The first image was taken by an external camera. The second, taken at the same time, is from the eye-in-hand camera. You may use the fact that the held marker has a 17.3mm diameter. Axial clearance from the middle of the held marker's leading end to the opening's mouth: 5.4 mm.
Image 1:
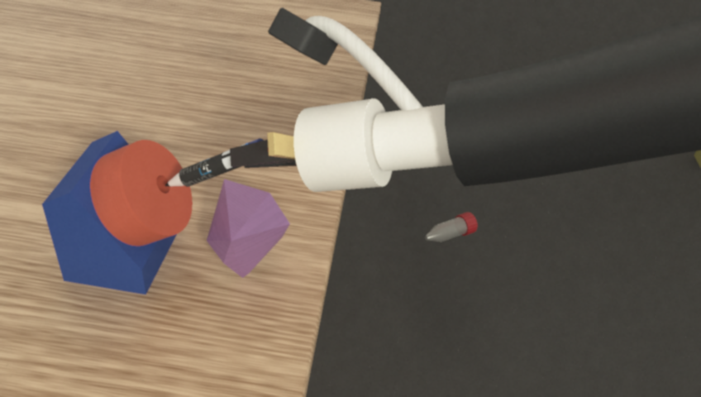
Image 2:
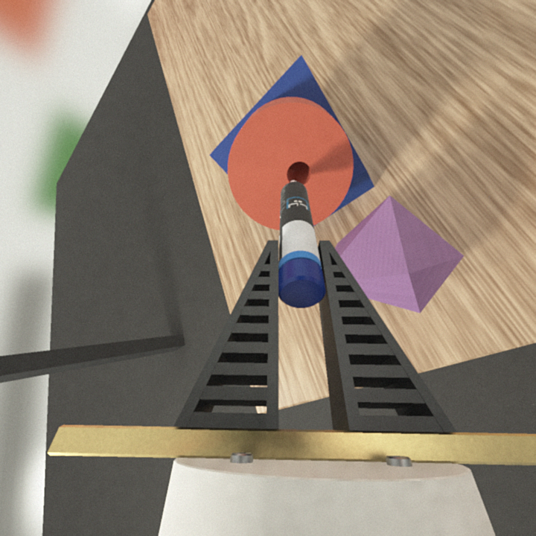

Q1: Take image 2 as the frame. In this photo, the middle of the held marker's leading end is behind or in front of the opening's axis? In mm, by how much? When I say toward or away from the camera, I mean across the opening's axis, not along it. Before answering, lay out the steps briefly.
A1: Image 2: leading end at (292, 181), opening at (298, 174)
Image 1: leading end at (165, 185), opening at (163, 184)
Let g be the gap along the axis, d the offset away from image 2's camera, and s the offset to the right in image 2
s ≈ -4.8 mm
In image 2 it looks 3.7 mm out along the axis: 0.33 g + 0.94 d + 0.04 s = 3.7
In image 1 it looks 1.2 mm out along the axis: 0.79 g - 0.05 d + 0.61 s = 1.2
Solving: g = 5.4 mm, d = 2.3 mm
Final answer: behind, 2.3 mm
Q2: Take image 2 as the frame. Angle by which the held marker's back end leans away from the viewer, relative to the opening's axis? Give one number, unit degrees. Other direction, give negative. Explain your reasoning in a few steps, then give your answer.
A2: Leading end at (292, 181)
50 mm back along its center line: (295, 214)
If it were straight, that would be at (295, 214)
The difference has a component of 0.0 px away from the viewer
At about 1.61 px/mm, that's 0.0 / 1.61 = 0.0 mm
Its back end leans asin(0.0 / 50) = 0° that way
Final answer: 0
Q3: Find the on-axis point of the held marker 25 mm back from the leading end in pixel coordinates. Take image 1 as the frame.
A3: (186, 177)
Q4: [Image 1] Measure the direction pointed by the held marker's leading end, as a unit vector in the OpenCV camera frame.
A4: [-0.88, 0.29, 0.39]
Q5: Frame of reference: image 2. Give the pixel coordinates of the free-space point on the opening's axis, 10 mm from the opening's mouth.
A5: (299, 179)
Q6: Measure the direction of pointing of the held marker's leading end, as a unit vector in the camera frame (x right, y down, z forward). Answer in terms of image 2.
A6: [0.04, -0.66, 0.75]
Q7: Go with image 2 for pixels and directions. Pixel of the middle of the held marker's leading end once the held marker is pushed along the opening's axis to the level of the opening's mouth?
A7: (292, 178)
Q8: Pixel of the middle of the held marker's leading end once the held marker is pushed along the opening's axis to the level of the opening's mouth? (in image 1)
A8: (160, 187)
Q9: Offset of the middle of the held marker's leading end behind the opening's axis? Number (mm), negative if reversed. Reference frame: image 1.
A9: -4.9
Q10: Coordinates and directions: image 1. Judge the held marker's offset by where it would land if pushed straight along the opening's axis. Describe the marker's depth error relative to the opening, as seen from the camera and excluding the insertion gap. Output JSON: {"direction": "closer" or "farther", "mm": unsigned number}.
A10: {"direction": "closer", "mm": 4.9}
